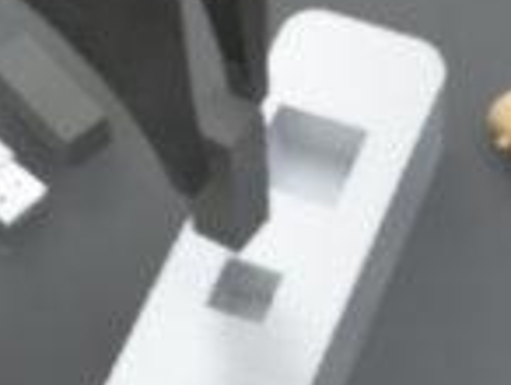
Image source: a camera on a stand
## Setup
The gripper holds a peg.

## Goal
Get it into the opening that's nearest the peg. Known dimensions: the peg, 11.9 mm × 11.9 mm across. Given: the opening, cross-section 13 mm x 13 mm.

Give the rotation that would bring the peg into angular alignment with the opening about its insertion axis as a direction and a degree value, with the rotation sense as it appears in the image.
anticlockwise 11 deg

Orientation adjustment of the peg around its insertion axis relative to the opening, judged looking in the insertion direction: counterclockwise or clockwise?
counterclockwise

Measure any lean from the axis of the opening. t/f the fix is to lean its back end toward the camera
true

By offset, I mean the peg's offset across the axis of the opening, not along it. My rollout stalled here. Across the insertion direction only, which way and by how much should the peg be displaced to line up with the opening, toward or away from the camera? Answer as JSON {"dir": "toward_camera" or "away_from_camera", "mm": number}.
{"dir": "toward_camera", "mm": 4}
